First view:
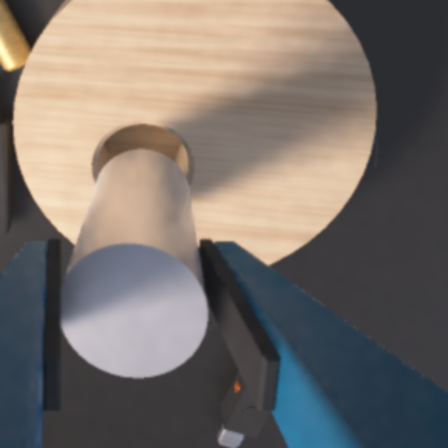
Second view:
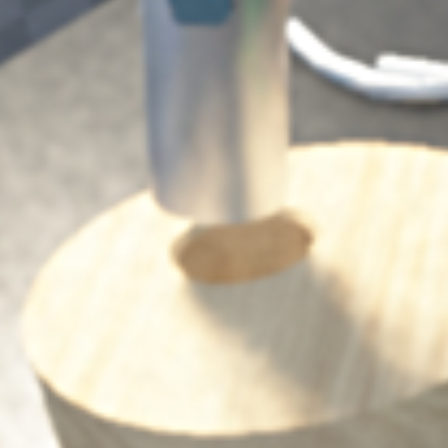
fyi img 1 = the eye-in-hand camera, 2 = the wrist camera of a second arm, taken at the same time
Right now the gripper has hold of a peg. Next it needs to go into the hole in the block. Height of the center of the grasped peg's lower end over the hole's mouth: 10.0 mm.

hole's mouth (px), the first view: (142, 168)
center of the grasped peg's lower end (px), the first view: (141, 194)
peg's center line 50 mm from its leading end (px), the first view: (133, 291)
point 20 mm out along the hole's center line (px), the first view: (142, 206)
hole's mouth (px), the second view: (243, 242)
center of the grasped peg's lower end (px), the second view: (218, 192)
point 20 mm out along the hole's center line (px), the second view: (221, 137)
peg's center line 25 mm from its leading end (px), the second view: (216, 50)
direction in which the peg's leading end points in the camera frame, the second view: [-0.02, 0.81, 0.59]
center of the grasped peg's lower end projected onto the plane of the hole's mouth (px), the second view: (230, 243)
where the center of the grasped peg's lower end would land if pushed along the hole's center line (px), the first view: (141, 176)
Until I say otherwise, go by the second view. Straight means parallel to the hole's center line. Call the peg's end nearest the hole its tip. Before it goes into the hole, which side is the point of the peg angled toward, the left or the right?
It's angled toward the left.
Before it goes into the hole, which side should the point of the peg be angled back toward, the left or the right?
It should be angled back toward the right.
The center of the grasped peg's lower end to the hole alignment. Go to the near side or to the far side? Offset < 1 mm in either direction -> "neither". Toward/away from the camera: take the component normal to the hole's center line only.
neither
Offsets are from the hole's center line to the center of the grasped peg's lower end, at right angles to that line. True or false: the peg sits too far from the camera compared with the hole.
True
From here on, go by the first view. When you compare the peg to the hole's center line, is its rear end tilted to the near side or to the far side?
near side
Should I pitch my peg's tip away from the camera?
No.
